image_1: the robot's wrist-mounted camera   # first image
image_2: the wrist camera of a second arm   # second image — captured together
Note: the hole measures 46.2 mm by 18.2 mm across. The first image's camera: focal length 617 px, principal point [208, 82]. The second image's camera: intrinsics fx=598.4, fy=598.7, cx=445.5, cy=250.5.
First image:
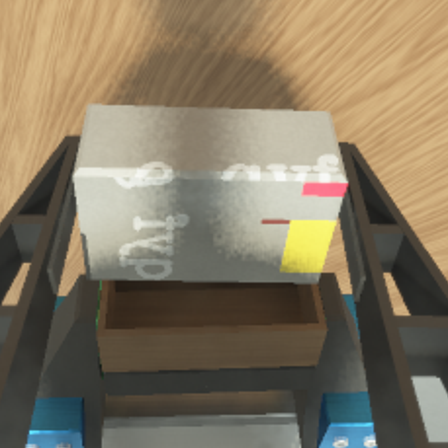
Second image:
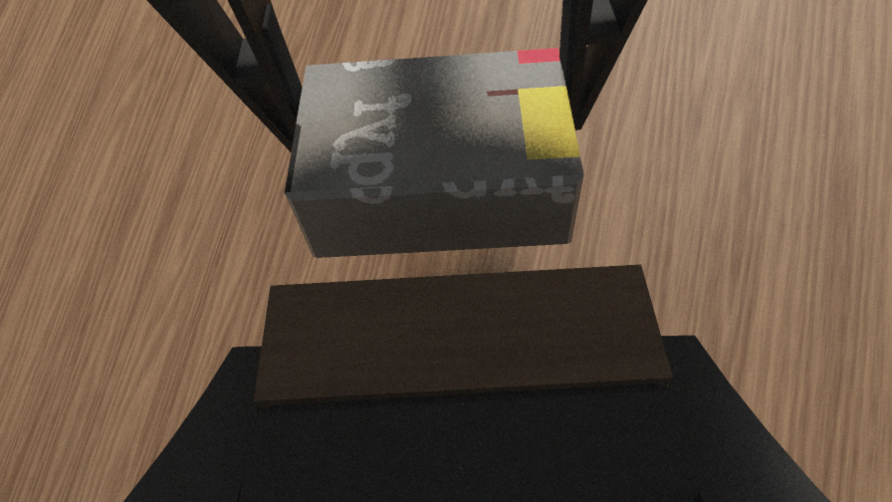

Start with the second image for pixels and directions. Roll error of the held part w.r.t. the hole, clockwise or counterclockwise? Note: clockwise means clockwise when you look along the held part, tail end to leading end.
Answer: Clockwise
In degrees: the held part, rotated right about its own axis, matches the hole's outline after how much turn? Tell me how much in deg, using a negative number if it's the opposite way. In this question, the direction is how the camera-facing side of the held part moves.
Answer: 2
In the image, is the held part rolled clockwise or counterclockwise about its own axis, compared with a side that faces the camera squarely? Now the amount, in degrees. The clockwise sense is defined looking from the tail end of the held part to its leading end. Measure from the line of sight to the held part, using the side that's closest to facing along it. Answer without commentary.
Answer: 4° clockwise
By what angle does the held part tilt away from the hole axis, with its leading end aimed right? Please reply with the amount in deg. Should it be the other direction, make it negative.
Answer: -1
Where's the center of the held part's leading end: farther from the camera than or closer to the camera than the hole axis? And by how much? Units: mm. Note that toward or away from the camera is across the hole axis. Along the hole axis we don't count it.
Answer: 0 mm
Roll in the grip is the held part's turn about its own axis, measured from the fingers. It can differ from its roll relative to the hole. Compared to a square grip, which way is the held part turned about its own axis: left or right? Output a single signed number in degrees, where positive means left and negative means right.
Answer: -2
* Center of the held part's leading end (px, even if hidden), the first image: [202, 246]
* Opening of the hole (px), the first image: [210, 288]
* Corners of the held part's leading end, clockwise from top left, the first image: [101, 214], [301, 218], [311, 281], [92, 277]
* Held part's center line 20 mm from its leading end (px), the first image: [207, 183]
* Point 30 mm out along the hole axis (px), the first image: [215, 203]
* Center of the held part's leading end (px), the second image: [437, 223]
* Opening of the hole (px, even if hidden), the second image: [457, 314]
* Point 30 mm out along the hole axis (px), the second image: [447, 164]
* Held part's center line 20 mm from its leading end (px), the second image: [435, 136]
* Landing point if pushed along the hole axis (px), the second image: [441, 313]
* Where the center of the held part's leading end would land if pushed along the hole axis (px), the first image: [200, 290]
